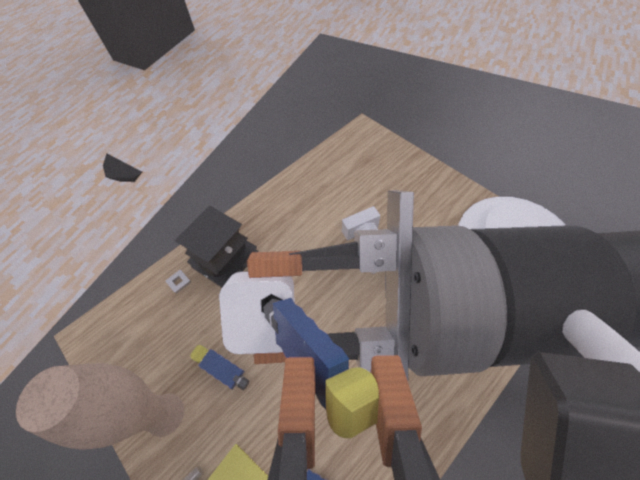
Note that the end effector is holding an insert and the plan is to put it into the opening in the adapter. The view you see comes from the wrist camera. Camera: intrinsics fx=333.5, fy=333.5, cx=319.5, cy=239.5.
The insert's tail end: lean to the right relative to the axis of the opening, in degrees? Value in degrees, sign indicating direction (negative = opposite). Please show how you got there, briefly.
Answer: Tip at (273, 308)
50 mm back along its center line: (342, 391)
If it were straight, that would be at (255, 383)
The difference has a component of 90.1 px to the right
At about 3.59 px/mm, that's 90.1 / 3.59 = 25.1 mm
Its tail end leans asin(25.1 / 50) = 30° that way, so its tip points to the left
So: 30
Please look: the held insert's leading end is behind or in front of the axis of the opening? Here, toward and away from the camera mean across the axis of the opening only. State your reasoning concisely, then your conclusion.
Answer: Tip at (273, 308), opening at (271, 305)
Gap along the axis ≈ 8.3 mm
Pushed straight in, it lands at (275, 301)
Its miss has a component of 5.0 px toward the viewer
Scale that way ≈ 2.18 px/mm
Offset = 5.0 / 2.18 = 2.3 mm
So: In front
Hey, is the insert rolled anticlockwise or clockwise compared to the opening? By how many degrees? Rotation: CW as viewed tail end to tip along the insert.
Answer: Anticlockwise, 3 degrees
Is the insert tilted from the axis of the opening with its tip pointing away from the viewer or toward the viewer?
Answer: Toward
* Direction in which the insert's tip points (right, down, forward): [-0.51, -0.31, 0.80]
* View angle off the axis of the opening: 23 degrees
